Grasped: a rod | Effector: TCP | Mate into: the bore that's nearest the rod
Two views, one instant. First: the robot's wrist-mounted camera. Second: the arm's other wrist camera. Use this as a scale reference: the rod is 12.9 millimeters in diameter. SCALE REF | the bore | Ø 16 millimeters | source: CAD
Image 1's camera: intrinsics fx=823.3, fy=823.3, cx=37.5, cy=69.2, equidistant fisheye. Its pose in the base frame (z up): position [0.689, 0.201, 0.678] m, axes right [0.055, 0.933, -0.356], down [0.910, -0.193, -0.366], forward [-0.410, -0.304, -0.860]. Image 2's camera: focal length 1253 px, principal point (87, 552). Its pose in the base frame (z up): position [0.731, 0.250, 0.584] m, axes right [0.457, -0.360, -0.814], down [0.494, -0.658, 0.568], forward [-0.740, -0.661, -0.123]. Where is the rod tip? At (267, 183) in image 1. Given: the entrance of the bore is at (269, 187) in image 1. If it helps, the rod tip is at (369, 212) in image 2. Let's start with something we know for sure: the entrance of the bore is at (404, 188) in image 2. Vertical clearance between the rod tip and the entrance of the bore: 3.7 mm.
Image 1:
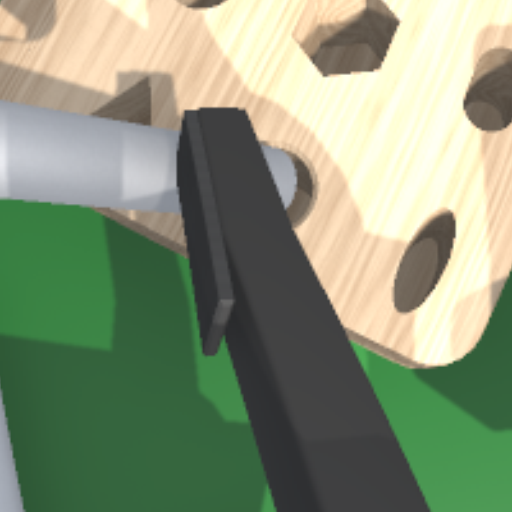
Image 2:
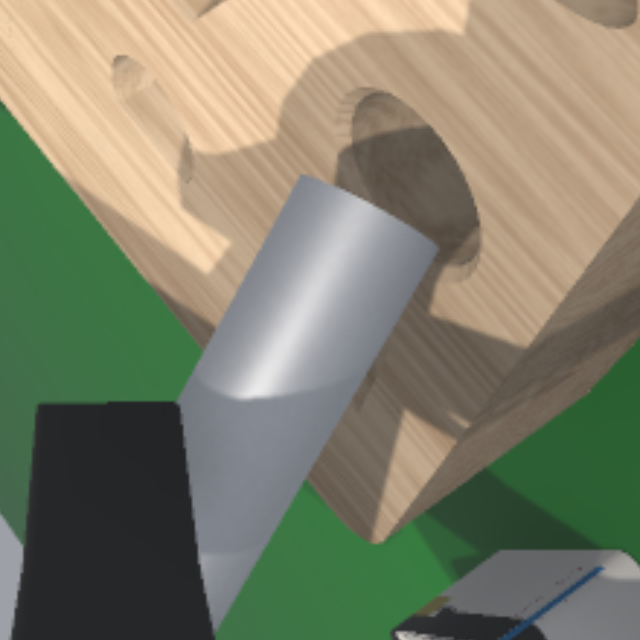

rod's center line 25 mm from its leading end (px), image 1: (167, 171)
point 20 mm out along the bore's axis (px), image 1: (256, 158)
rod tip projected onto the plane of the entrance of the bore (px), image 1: (269, 187)
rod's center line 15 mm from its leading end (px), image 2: (277, 375)

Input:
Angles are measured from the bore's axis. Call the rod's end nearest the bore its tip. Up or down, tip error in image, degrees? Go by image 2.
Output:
Up 28°

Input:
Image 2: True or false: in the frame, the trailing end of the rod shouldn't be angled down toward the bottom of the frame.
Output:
True
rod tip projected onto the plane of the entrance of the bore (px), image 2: (404, 188)
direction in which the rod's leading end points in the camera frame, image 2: [0.46, -0.85, -0.24]

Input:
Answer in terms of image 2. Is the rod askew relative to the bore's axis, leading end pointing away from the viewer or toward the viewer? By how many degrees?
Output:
20° toward

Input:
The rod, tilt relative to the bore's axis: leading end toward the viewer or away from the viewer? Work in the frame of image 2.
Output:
toward

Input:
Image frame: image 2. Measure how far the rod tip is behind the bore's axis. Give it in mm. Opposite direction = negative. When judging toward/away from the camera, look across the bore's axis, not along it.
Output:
0.0
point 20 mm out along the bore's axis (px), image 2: (209, 321)

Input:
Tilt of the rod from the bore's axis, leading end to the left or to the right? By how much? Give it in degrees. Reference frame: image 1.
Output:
33° right

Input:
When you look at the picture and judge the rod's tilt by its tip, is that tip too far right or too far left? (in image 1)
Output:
The tip is too far right.
